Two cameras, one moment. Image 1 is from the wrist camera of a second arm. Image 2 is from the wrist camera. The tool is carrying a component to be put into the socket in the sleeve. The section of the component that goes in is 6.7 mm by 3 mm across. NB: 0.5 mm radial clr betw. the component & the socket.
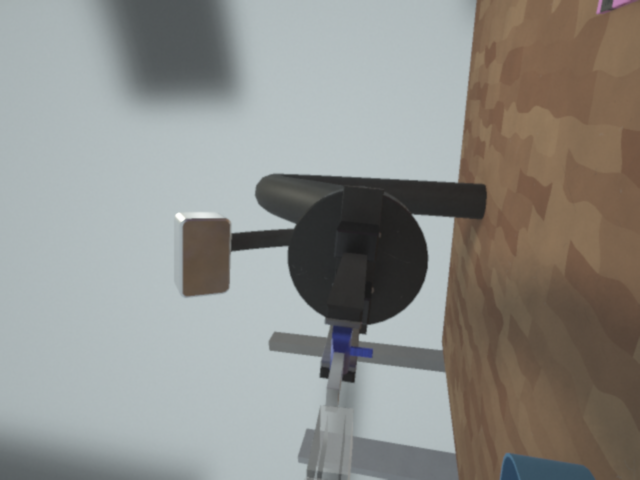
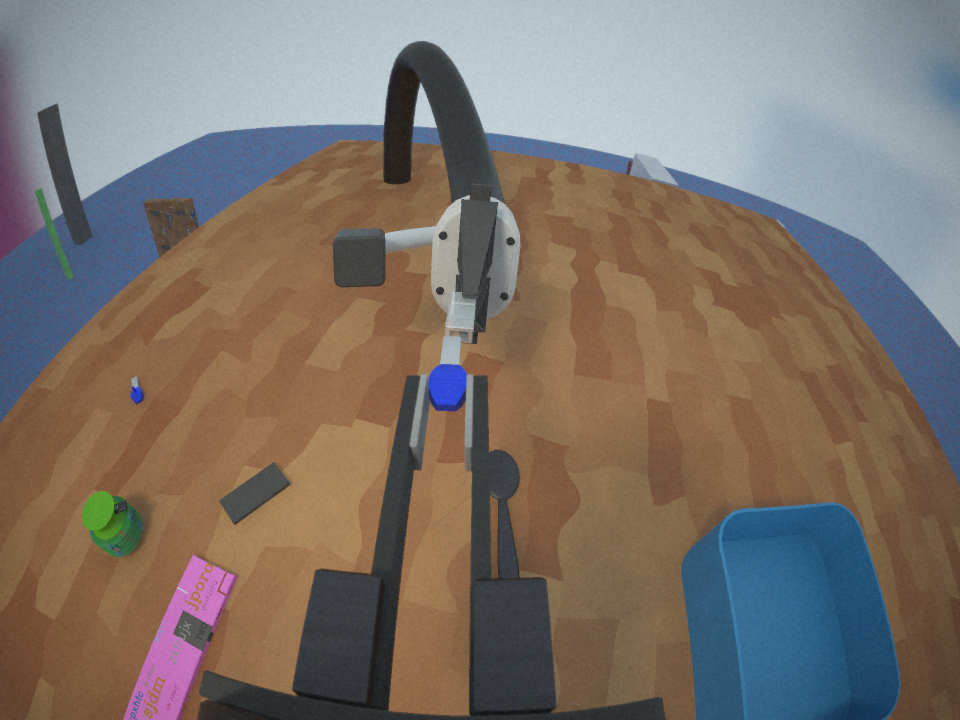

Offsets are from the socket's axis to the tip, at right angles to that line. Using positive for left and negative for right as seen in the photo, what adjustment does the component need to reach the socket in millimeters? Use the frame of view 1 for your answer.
-2.1 mm
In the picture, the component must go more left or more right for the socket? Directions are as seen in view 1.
More right
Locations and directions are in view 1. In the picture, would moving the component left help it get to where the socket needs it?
No
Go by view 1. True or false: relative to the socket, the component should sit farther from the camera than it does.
True
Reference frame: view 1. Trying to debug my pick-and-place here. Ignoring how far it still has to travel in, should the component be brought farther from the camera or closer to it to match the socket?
Farther
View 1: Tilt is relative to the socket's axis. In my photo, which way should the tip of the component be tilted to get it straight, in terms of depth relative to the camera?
Away from the camera
